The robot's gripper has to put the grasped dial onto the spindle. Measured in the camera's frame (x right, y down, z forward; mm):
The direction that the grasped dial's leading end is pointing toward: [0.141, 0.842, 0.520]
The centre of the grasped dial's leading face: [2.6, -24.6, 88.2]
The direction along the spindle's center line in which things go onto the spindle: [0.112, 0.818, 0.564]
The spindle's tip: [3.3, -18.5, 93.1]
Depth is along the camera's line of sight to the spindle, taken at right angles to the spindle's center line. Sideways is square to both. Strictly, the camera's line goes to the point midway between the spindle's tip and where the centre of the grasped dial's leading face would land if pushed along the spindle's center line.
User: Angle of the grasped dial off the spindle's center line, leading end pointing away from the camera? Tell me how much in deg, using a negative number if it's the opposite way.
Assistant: -2.9

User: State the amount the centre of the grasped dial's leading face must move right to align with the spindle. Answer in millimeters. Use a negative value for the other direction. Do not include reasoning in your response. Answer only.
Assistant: -0.2

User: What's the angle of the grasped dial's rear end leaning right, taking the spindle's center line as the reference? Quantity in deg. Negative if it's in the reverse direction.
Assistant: -1.7

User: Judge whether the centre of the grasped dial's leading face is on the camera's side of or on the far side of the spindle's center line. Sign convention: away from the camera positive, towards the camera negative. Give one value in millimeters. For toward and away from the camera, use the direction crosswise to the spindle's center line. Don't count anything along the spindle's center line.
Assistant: -0.6
